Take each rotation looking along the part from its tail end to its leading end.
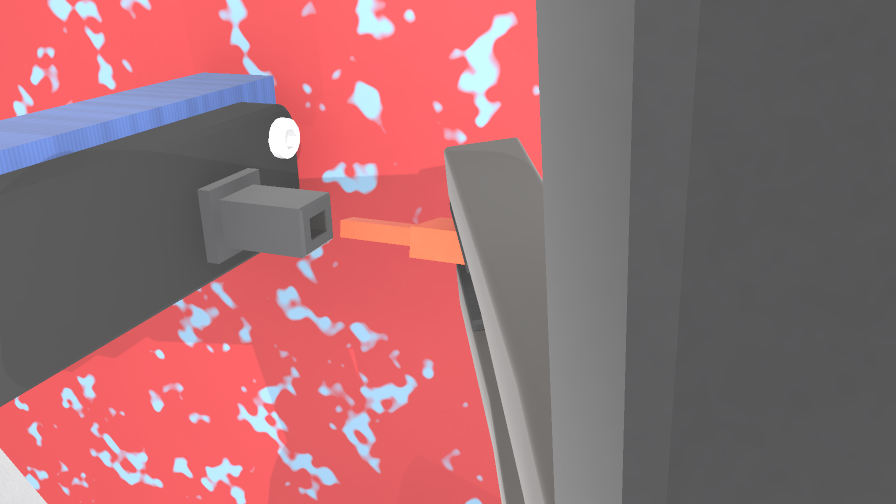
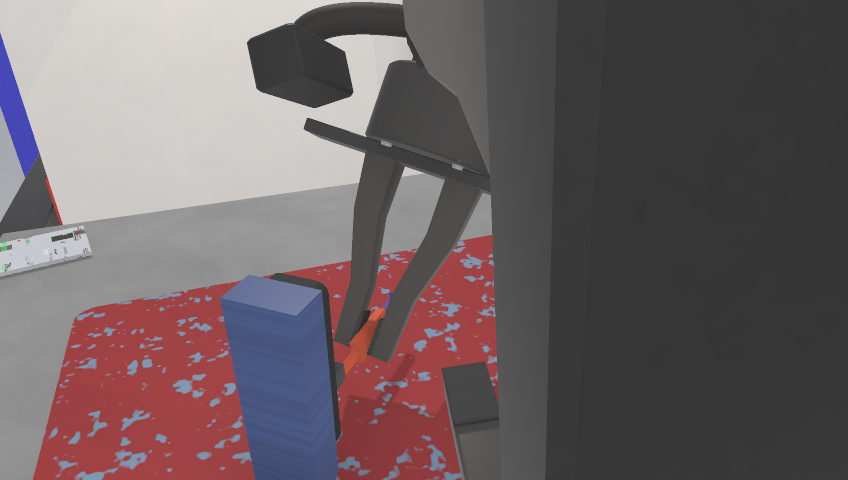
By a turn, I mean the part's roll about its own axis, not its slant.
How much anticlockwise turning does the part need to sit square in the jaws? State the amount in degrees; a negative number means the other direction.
22

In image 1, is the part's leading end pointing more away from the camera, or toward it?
Away

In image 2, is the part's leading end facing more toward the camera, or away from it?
Toward

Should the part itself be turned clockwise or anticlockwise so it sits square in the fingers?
Anticlockwise
